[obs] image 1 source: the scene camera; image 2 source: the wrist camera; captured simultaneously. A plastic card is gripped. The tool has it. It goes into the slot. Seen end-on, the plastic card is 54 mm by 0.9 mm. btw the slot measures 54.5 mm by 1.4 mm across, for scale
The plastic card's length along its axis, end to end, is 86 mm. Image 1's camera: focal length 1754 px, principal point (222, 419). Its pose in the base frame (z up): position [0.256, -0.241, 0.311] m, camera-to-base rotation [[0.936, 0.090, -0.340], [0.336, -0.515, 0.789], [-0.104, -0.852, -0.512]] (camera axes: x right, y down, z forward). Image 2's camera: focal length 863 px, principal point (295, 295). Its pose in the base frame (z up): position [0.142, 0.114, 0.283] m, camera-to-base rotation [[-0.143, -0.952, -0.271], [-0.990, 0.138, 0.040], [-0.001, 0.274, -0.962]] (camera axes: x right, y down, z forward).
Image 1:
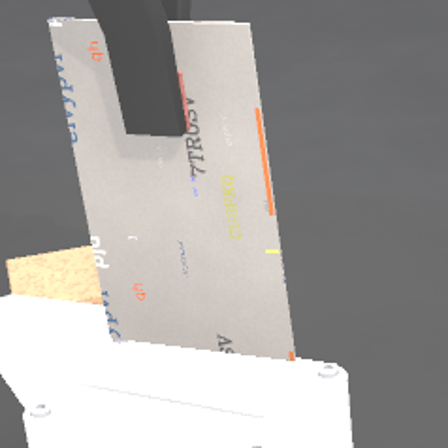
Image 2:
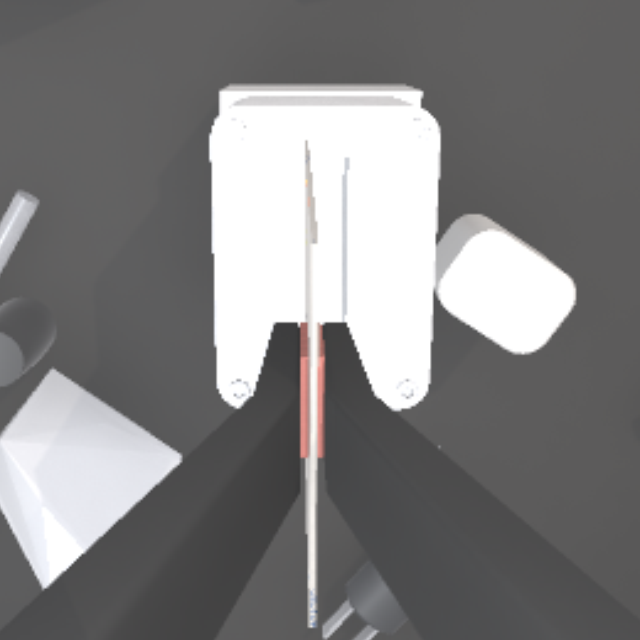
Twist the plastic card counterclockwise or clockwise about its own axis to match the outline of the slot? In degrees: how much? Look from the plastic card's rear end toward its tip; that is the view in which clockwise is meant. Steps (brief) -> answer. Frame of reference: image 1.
Across its tip, its midline runs from (115, 338) to (290, 360)
Matched to the slot, that would run from (115, 338) to (290, 360)
So it's rolled about 0°
=> 0°

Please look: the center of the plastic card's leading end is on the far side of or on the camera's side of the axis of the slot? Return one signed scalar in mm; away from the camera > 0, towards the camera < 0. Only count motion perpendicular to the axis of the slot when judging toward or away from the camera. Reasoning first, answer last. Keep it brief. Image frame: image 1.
Image 1: tip at (200, 349), slot at (169, 400)
Image 2: tip at (305, 262), slot at (344, 274)
Let g be the gap along the axis, d the offset away from image 1's camera, and s the offset to the right in image 1
s ≈ 9.7 mm
In image 1 it looks 11.7 mm out along the axis: 0.87 g + 0.5 d - 0.01 s = 11.7
In image 2 it looks -7.7 mm across the axis (right is positive): -0.94 d - 0.35 s = -7.7
Solving: g = 10.9 mm, d = 4.6 mm
=> 4.6

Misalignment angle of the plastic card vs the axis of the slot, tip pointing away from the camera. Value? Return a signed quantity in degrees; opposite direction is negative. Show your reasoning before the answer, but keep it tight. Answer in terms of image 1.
Tip at (200, 349)
50 mm back along its center line: (170, 166)
If it were straight, that would be at (177, 166)
The difference has a component of 1.8 px away from the camera
At about 1.62 px/mm, that's 1.8 / 1.62 = 1.1 mm
Its rear end leans asin(1.1 / 50) = 1° that way, so its tip points towards the camera
=> -1

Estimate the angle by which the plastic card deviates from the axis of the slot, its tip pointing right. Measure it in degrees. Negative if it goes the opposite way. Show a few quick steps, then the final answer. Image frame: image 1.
Tip at (200, 349)
50 mm back along its center line: (170, 166)
If it were straight, that would be at (177, 166)
The difference has a component of 7.5 px left
At about 4.16 px/mm, that's 7.5 / 4.16 = 1.8 mm
Its rear end leans asin(1.8 / 50) = 2° that way, so its tip points right
=> 2
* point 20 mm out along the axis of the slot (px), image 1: (159, 331)
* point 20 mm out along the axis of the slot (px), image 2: (349, 298)
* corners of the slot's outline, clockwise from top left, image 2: (342, 162), (349, 162), (345, 379), (339, 379)
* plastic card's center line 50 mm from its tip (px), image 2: (309, 345)
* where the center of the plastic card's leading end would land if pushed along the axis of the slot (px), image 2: (305, 250)
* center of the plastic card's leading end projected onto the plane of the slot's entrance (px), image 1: (205, 386)
